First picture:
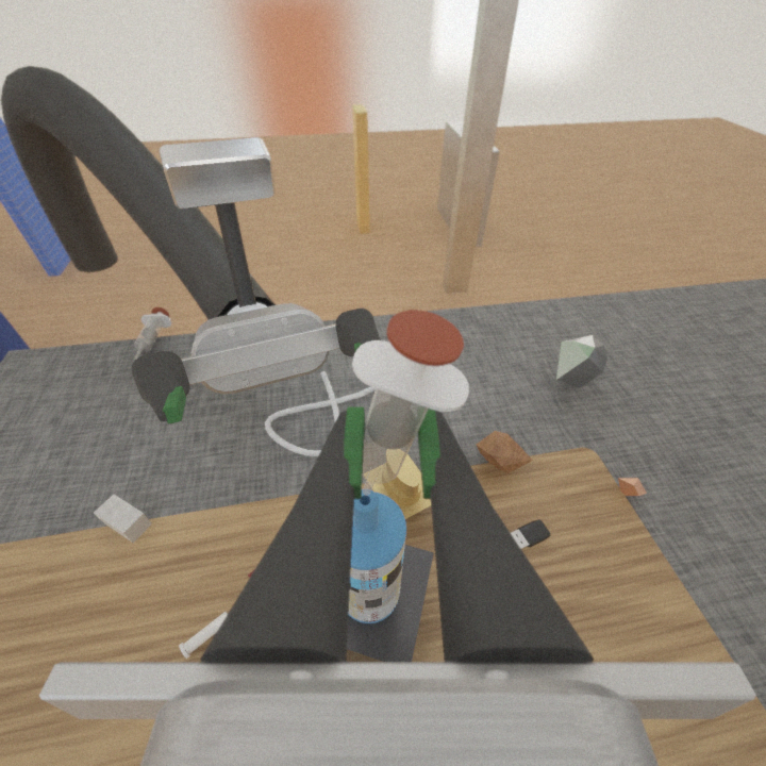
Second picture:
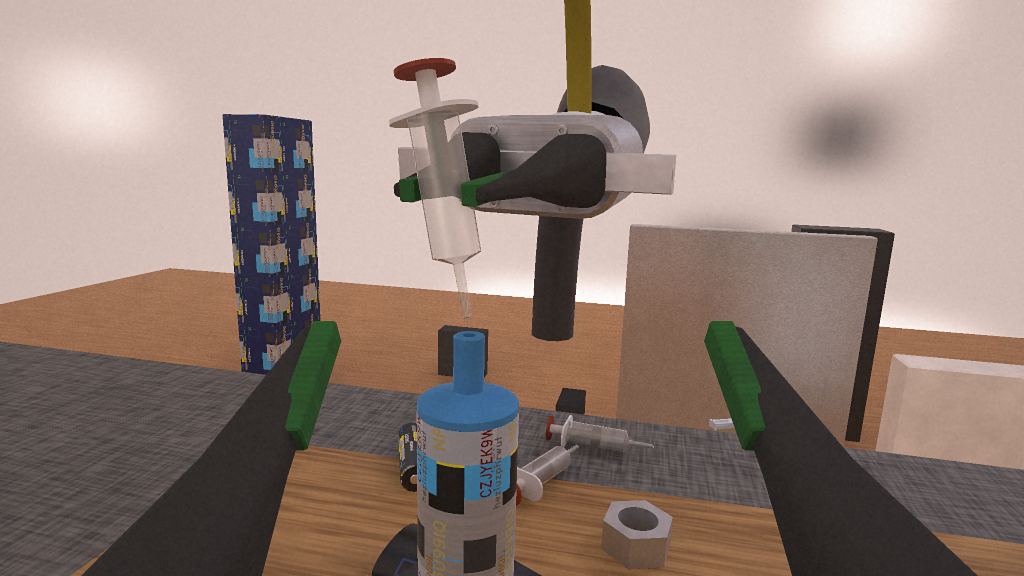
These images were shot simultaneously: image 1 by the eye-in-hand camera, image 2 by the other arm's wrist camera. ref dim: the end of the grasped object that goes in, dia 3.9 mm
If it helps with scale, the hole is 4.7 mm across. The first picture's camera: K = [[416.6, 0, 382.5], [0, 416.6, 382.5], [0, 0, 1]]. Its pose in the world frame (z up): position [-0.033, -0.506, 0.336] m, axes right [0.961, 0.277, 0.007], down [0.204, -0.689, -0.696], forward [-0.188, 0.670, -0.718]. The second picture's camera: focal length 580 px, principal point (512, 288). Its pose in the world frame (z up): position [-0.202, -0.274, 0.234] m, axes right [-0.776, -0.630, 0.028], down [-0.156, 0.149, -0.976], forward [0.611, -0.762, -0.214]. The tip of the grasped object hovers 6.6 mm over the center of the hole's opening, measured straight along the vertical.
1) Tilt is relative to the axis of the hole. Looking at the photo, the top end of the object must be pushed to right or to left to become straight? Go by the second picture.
right

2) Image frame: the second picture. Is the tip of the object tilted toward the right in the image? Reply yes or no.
yes

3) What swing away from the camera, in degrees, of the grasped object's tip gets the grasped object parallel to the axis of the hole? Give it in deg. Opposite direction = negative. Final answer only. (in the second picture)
6

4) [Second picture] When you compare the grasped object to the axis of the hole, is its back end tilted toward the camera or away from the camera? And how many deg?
6° away
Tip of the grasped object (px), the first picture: (366, 491)
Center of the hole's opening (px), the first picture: (365, 500)
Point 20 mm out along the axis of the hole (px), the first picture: (364, 475)
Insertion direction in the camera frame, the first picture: [-0.01, 0.70, 0.72]
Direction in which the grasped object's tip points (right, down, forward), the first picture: [-0.21, 0.67, 0.71]
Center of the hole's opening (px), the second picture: (469, 335)
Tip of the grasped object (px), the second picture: (467, 317)
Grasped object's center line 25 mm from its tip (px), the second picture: (455, 249)
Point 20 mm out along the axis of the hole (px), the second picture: (469, 281)
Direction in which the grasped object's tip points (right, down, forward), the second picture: [0.16, 0.98, 0.12]
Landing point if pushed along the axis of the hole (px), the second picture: (467, 335)
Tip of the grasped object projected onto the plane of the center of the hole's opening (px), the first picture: (366, 499)
